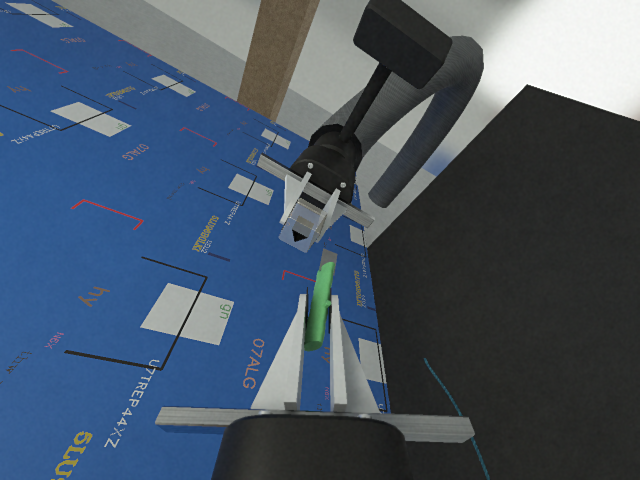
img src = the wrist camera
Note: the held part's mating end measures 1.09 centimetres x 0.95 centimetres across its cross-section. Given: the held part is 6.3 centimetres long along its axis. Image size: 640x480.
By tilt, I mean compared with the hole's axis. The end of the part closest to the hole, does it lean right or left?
It leans left.
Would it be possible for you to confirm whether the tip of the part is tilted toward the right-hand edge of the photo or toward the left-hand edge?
It is tilted toward the left-hand edge.
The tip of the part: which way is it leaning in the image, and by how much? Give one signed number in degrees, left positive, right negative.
5.8°
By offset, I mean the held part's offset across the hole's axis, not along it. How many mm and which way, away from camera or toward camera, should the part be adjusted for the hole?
4.3 mm toward the camera.
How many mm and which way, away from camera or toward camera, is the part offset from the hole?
4.3 mm away from the camera.
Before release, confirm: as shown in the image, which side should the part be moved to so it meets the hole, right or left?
Left
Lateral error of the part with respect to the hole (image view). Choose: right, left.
Right
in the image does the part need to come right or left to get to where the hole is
left
